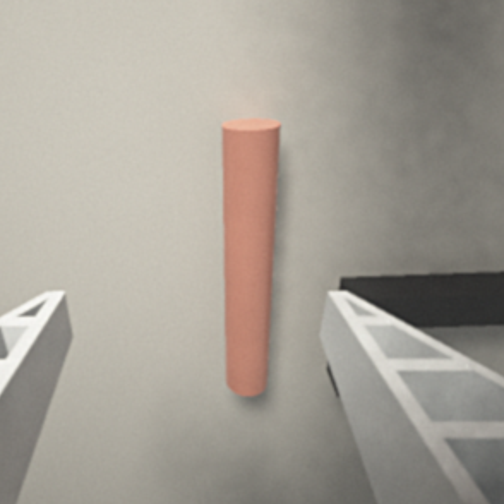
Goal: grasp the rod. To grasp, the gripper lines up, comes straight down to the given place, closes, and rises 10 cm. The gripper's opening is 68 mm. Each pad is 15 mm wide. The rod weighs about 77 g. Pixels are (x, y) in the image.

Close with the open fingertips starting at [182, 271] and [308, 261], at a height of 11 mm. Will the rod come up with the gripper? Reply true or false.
true
